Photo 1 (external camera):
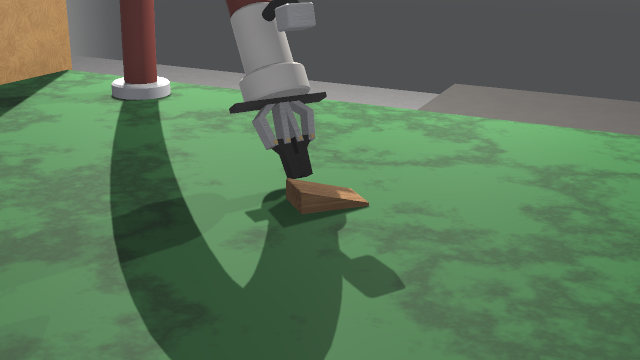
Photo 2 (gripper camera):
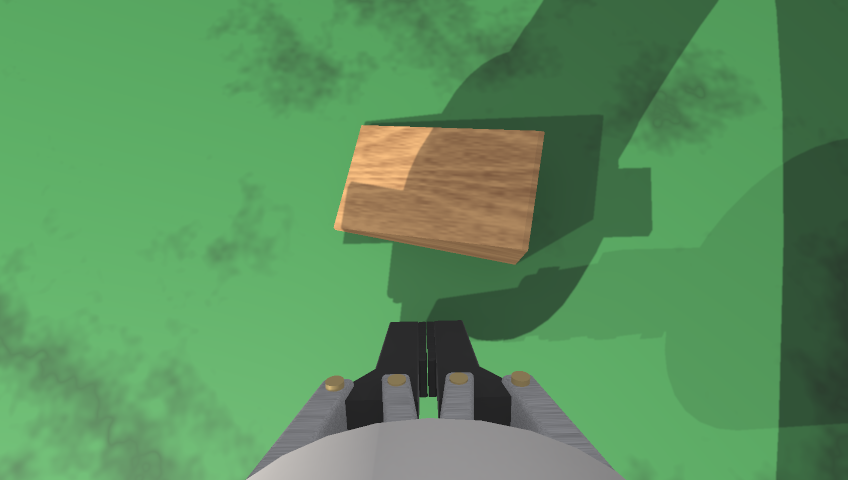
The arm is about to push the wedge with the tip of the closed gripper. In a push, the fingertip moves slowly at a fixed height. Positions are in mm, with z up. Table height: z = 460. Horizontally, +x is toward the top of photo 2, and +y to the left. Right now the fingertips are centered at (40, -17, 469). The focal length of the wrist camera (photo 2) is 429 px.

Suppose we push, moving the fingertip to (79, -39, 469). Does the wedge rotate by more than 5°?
Yes.

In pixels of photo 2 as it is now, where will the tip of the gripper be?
(487, 224)

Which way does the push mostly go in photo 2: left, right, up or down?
up

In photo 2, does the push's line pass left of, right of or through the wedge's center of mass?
Right of it
